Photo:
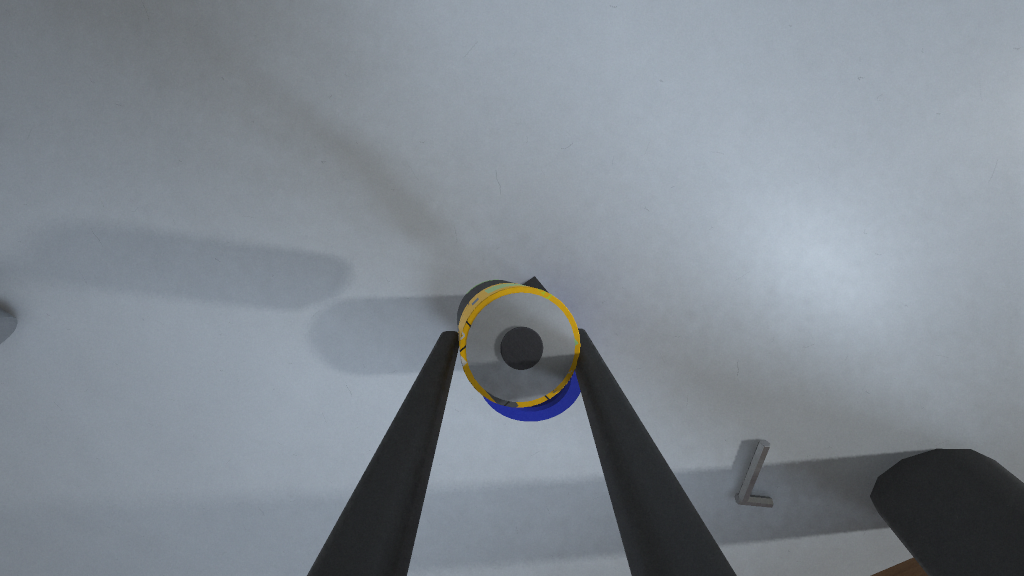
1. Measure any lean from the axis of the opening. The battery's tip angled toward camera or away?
away

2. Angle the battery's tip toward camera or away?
toward

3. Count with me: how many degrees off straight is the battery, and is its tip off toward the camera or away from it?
18 degrees, away from the camera.

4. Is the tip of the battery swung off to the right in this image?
No.

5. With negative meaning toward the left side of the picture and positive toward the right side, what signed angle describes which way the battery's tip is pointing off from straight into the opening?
-9°

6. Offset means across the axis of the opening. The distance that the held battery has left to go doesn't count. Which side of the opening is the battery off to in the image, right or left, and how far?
Left, 14.7 mm

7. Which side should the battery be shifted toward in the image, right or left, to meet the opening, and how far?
Right, 14.7 mm

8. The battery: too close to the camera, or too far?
Too close

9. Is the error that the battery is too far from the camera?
No
